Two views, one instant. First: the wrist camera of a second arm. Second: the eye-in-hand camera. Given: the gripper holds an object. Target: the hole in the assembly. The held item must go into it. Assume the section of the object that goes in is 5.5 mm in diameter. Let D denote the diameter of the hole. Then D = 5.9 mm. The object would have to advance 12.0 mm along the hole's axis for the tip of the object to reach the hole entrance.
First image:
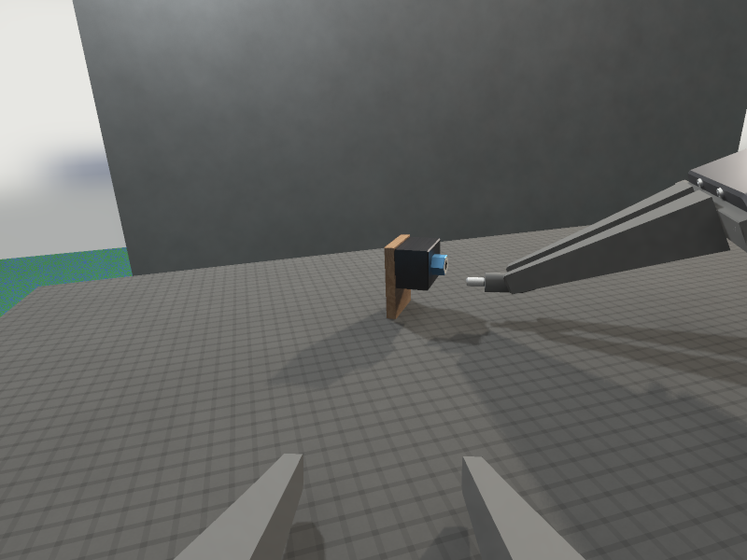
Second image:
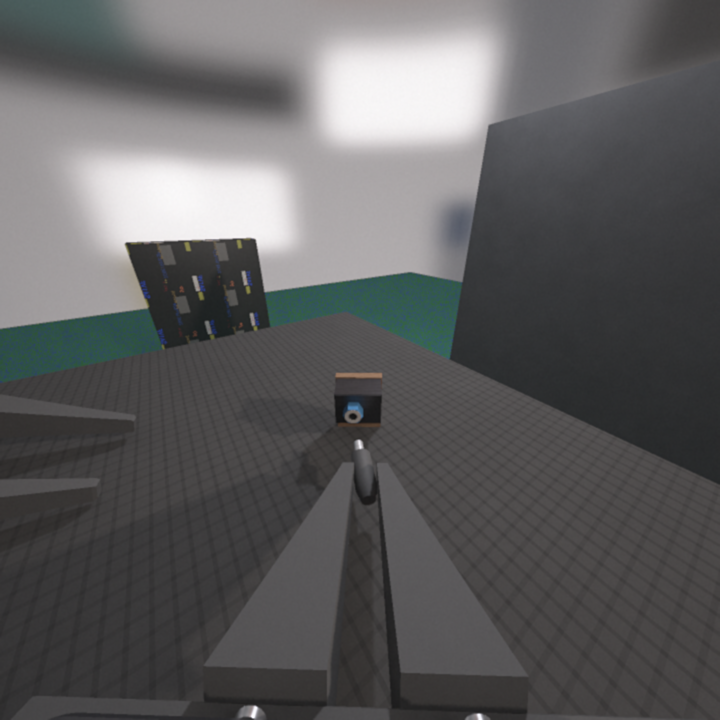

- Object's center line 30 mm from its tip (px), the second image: (365, 483)
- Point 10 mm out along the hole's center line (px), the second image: (352, 427)
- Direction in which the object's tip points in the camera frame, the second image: [-0.14, -0.46, 0.88]
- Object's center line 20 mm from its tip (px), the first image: (500, 282)
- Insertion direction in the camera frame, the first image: [-0.94, -0.08, 0.34]
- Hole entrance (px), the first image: (445, 265)
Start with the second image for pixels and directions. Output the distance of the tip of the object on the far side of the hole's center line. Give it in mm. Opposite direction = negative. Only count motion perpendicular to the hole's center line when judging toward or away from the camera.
+10.4
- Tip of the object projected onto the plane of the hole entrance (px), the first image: (446, 280)
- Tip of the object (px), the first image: (466, 281)
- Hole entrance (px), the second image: (352, 416)
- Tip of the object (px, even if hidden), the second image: (357, 442)
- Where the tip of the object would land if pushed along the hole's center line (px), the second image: (358, 429)
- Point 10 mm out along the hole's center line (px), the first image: (462, 266)
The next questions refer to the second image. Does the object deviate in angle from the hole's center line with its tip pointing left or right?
Left
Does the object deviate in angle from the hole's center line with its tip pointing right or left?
Left
